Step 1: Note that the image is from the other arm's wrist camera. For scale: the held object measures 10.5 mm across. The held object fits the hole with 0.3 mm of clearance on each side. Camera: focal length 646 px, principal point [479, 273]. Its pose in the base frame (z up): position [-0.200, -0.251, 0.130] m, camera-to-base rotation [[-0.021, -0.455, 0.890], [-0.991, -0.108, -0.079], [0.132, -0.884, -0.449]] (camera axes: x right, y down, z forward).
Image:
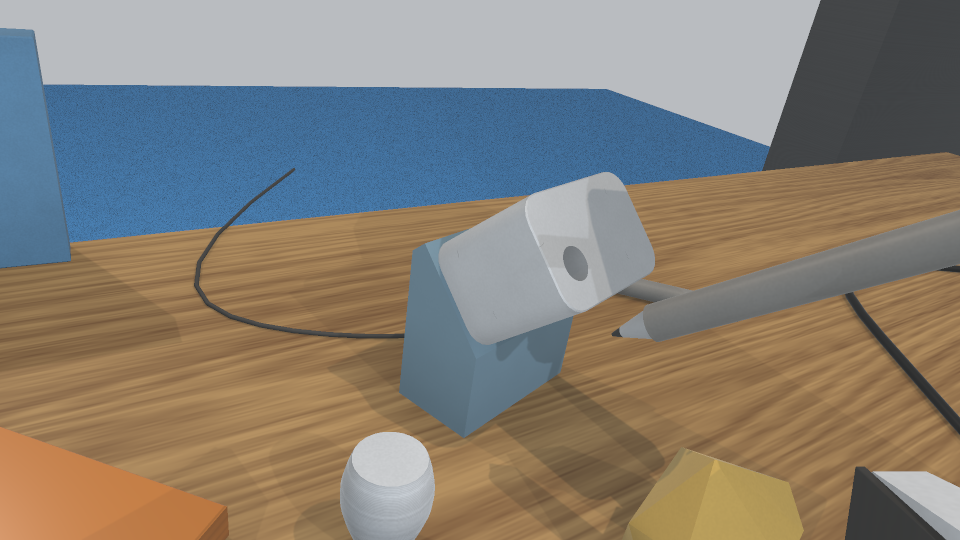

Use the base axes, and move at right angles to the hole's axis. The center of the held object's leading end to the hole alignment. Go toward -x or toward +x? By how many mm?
+x, 15 mm
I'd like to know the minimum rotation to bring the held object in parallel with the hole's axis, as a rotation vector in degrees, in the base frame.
[-3, -1, -3]
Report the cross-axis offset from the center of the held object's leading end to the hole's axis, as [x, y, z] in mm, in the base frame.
[14.8, 7.1, 16.8]
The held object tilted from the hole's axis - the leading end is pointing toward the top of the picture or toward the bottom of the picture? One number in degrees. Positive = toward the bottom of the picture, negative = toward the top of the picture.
-1
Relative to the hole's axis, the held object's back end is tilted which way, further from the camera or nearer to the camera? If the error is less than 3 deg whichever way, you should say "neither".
further
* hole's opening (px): [575, 263]
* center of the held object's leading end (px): [612, 334]
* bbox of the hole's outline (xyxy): [563, 245, 588, 280]
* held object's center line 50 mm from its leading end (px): [791, 284]
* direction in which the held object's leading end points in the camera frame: [-0.71, 0.30, 0.64]
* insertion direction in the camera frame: [-0.65, 0.31, 0.70]
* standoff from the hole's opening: 6 mm
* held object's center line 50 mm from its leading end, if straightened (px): [784, 282]
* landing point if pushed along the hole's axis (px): [596, 339]
